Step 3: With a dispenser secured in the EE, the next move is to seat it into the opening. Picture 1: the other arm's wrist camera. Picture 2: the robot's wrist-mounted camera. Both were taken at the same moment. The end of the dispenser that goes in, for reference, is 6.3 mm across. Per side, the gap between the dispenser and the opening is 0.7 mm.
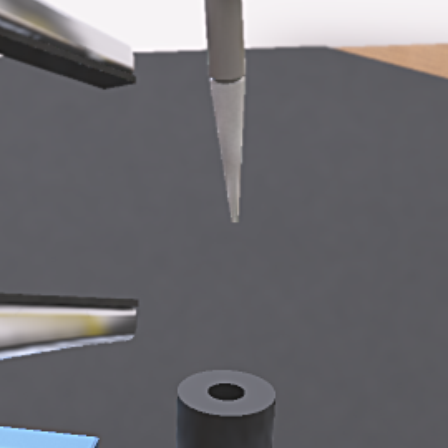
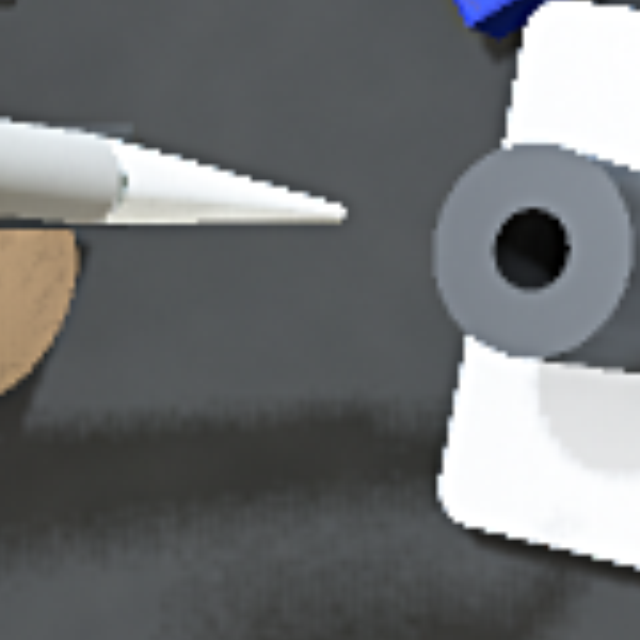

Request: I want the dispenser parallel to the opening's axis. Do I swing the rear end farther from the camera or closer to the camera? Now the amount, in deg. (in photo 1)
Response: 9° farther
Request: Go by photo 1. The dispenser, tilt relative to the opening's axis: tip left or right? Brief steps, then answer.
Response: Tip at (234, 221)
30 mm back along its center line: (226, 68)
If it were straight, that would be at (242, 62)
The difference has a component of 15.4 px left
At about 5.62 px/mm, that's 15.4 / 5.62 = 2.7 mm
Its rear end leans asin(2.7 / 30) = 5° that way, so its tip points right
Answer: Right
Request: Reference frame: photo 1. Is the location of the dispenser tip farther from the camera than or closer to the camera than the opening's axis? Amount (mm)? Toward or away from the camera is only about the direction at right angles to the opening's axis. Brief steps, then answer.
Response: Photo 1: tip at (234, 221), opening at (226, 391)
Photo 2: tip at (339, 213), opening at (531, 249)
Let g be the gap along the axis, d the offset away from photo 1's camera, and s the offset to the right in photo 1
s ≈ 0.0 mm
In photo 1 it looks 32.4 mm out along the axis: 0.89 g + 0.46 d = 32.4
In photo 2 it looks 15.7 mm out along the axis: 0.41 g - 0.64 d - 0.65 s = 15.7
Solving: g = 36.9 mm, d = -0.9 mm
Answer: 0.9 mm closer
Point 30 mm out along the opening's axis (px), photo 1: (233, 254)
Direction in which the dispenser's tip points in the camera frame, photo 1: [0.07, 0.86, 0.50]
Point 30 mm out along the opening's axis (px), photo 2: (384, 217)
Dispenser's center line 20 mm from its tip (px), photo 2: (171, 190)
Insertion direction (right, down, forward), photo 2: [0.54, 0.04, 0.84]
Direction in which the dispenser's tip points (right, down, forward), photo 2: [0.68, 0.03, 0.73]
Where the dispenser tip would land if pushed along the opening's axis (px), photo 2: (525, 254)
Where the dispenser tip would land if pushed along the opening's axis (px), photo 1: (226, 393)
